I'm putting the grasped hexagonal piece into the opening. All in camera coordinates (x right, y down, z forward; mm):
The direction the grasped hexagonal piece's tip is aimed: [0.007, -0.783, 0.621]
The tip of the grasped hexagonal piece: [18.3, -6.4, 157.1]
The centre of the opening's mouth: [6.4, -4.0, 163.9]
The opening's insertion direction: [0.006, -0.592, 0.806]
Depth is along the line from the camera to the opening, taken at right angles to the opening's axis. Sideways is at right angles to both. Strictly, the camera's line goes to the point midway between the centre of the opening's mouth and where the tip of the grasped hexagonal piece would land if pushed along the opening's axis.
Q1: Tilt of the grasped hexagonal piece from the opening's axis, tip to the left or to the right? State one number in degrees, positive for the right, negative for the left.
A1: +2
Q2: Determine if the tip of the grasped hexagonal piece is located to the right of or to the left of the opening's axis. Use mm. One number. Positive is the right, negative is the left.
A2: +12.6
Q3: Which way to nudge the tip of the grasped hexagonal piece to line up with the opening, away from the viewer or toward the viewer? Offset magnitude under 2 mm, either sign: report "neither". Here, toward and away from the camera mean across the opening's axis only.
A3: away
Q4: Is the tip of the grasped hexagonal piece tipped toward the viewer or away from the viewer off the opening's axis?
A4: toward
